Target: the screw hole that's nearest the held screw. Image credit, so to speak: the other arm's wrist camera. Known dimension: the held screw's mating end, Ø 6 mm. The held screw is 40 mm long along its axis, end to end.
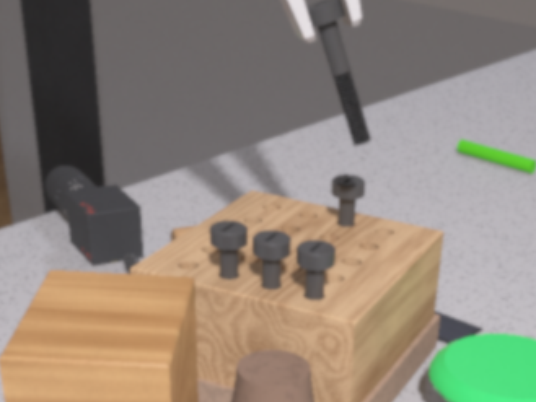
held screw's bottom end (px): (362, 142)
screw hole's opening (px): (351, 261)
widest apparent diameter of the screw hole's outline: 21 px
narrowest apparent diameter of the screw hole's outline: 8 px
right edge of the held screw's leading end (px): (371, 139)
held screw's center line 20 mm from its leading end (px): (342, 75)
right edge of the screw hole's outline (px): (362, 262)
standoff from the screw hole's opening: 38.3 mm
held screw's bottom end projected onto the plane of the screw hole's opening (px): (354, 260)
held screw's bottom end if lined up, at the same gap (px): (359, 142)
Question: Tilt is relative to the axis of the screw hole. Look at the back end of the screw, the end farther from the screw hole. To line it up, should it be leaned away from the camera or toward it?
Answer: Toward it
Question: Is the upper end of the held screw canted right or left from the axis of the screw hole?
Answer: left
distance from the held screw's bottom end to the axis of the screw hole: 1.3 mm
